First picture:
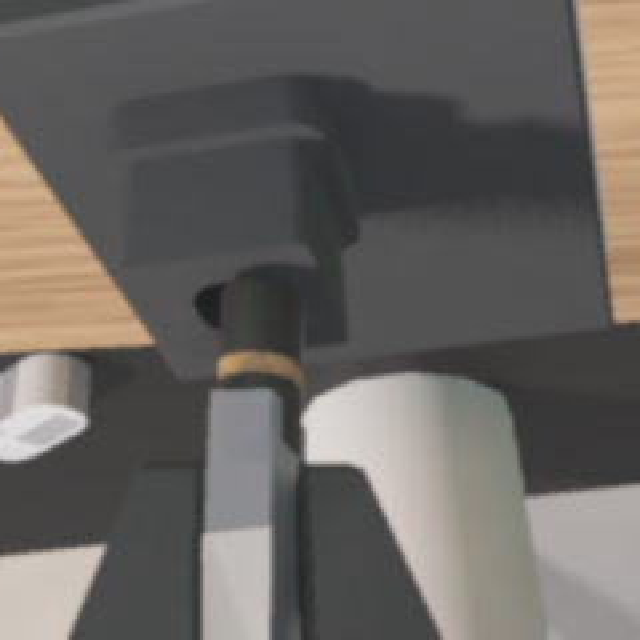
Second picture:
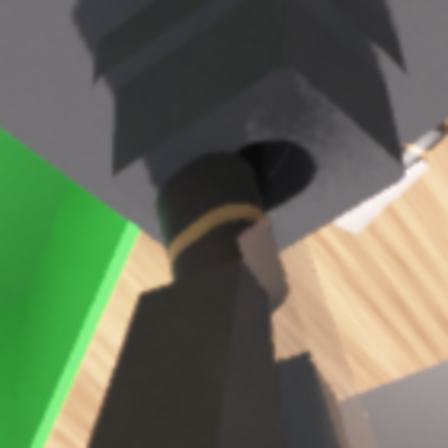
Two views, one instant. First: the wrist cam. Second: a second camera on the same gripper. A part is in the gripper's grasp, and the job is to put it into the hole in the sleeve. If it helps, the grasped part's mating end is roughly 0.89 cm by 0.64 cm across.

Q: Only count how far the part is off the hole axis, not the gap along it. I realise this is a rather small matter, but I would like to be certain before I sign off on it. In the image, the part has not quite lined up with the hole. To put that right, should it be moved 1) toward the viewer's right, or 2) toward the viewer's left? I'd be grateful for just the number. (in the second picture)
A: 1

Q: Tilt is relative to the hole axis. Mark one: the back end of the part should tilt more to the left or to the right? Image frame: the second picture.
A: left

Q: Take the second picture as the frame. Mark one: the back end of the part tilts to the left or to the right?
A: right

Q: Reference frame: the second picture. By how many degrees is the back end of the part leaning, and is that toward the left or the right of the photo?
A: 9°, toward the right.

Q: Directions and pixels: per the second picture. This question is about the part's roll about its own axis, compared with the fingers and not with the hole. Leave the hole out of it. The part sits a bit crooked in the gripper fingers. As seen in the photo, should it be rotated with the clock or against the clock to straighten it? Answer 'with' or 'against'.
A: with

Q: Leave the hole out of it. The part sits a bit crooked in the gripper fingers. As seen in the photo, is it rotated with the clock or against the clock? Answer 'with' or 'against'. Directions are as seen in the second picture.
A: against

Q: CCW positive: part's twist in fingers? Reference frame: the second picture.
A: +16°
